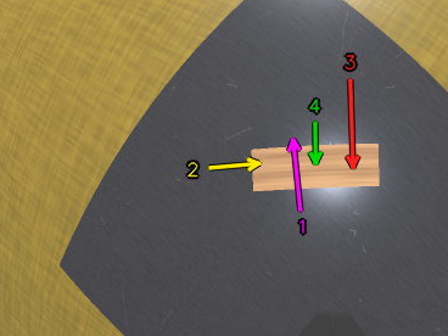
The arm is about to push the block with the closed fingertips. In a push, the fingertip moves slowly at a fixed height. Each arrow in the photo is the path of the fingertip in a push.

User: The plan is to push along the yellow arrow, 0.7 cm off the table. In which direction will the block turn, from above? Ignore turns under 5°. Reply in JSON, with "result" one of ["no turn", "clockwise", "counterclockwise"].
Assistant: {"result": "no turn"}
